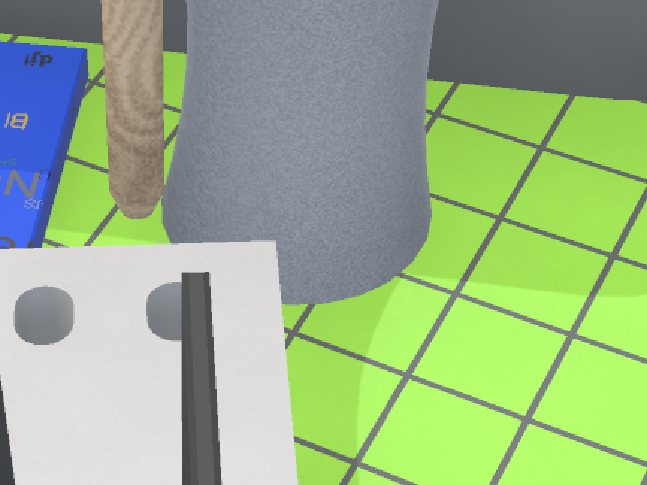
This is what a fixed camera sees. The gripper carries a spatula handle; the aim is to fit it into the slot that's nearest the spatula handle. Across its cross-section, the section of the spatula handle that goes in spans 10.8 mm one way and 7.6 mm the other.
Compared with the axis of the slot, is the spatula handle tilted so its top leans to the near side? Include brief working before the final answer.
If it were straight, the spatula handle would be seen about 47° from end-on
It's seen about 54° from end-on
Its top leans 54 - 47 = 7° to the far side, so its leading end points to the near side
Final answer: No
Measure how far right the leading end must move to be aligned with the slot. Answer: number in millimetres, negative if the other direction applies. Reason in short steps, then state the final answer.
Leading end at (137, 205), slot at (176, 311)
Gap along the axis ≈ 21.7 mm
Pushed straight in, it lands at (140, 313)
Its miss has a component of 36.1 px left
Scale that way ≈ 6.64 px/mm
Offset = 36.1 / 6.64 = 5.4 mm
Final answer: 5.4
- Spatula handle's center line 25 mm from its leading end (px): (132, 45)
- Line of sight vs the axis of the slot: 43°
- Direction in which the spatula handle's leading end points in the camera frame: [0.03, 0.67, 0.74]
